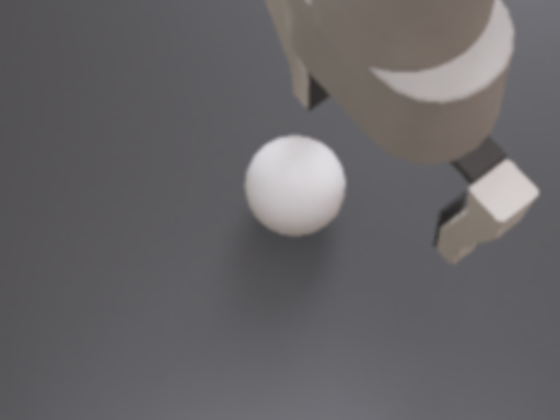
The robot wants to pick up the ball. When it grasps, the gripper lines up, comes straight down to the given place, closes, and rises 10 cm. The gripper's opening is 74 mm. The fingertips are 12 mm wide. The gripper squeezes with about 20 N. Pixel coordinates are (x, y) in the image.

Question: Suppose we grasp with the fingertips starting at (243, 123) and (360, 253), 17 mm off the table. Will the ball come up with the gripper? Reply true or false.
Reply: true
